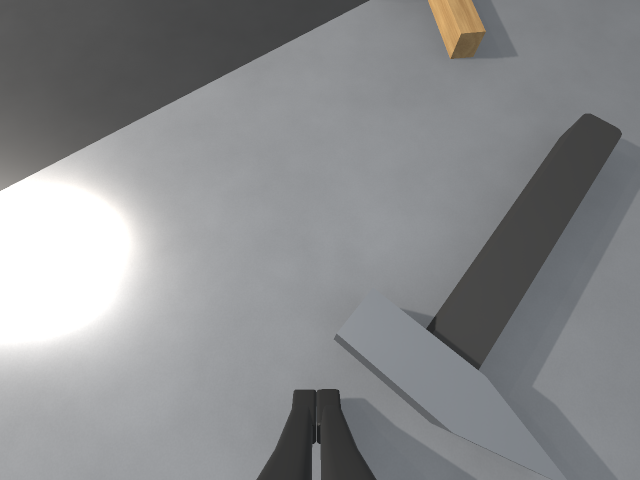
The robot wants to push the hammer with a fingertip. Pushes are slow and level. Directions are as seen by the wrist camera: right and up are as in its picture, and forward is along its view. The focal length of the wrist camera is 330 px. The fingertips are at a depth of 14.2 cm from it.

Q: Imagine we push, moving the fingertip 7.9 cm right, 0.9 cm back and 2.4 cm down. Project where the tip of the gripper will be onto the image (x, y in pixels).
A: (511, 466)

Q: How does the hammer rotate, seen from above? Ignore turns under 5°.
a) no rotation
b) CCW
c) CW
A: a
